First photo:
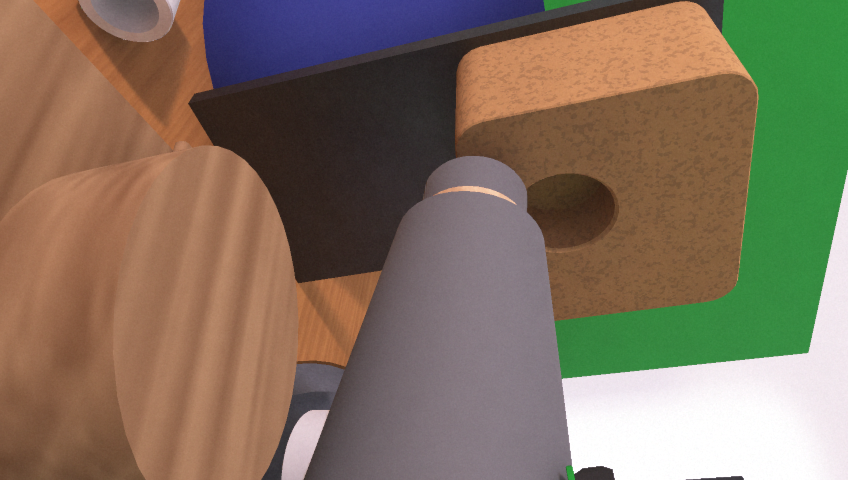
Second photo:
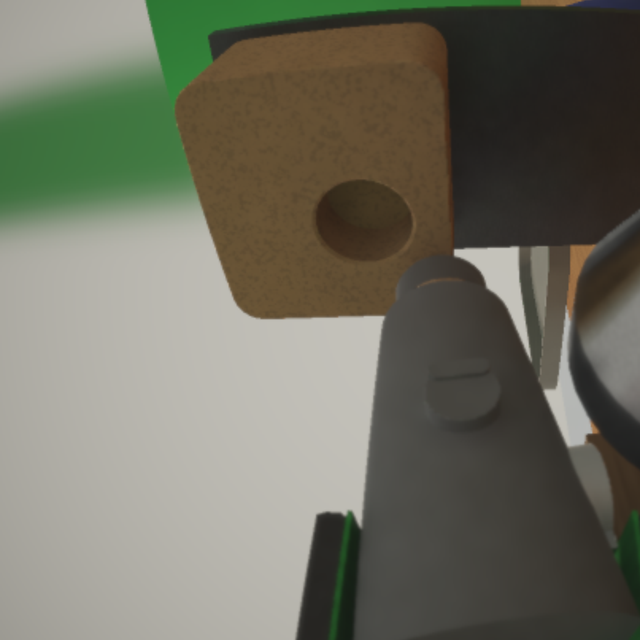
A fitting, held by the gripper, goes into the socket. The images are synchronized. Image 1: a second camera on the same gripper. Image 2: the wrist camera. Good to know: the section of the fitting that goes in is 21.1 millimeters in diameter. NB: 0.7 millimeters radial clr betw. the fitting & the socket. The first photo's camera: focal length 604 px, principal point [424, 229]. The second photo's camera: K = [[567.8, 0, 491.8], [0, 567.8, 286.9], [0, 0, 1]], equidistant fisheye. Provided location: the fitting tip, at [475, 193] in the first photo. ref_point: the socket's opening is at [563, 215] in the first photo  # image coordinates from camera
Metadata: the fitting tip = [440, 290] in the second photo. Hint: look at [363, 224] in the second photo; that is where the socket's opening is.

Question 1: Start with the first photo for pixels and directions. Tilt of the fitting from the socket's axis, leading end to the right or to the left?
right
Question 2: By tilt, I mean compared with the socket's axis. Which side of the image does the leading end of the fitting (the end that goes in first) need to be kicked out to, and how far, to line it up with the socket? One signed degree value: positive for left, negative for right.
6°
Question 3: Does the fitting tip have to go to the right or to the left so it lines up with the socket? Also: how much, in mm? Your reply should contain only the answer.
18.1 mm right
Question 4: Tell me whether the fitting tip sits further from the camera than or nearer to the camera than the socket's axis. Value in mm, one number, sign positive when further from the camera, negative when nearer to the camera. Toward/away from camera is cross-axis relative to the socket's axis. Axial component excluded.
-13.9
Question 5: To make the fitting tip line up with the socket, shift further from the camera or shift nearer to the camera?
further
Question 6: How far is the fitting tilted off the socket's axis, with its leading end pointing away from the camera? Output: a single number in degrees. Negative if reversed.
-2
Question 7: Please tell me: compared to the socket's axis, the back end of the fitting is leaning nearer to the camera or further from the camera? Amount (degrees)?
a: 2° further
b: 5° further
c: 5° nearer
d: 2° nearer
a
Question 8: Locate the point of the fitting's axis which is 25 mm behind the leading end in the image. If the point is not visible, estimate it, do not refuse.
[464, 288]
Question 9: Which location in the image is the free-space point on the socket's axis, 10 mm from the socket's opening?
[569, 246]
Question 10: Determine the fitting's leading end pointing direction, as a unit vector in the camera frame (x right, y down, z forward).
[0.14, -0.72, 0.68]
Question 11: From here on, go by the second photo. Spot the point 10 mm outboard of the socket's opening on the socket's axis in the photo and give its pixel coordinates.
[357, 250]
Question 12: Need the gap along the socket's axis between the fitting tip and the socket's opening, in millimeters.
5.9
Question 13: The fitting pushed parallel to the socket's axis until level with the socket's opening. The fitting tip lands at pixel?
[441, 274]
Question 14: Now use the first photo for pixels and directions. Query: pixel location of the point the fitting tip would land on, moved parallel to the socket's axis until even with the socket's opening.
[475, 176]
